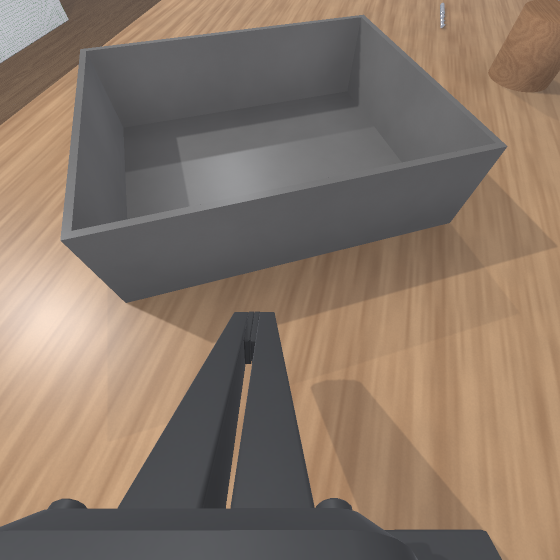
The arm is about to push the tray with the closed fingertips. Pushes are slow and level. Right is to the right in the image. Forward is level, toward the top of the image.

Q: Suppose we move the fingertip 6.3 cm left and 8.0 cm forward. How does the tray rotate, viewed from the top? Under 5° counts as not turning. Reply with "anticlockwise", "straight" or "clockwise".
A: clockwise

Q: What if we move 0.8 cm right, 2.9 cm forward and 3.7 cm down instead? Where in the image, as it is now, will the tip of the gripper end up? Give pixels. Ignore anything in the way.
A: (276, 299)

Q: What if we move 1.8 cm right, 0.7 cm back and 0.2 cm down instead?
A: (298, 340)

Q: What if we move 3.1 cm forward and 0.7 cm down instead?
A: (258, 268)
